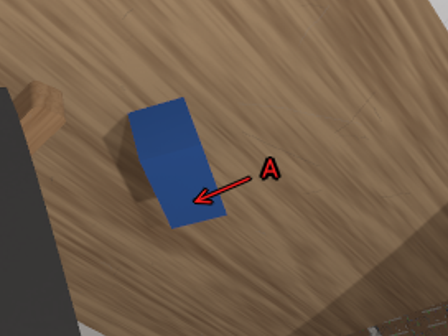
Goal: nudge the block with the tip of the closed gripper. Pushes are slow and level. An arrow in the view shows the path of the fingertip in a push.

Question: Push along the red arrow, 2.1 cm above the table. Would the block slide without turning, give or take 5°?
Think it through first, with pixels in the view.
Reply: The push goes from (249, 178) to (196, 201).
In the view, it goes mostly left.
The center of mass is at (177, 164). Projected to the push's height, it's at (181, 176).
The push's line passes below the center of mass.
Pushing left, below the center of mass, turns it clockwise.
Answer: No
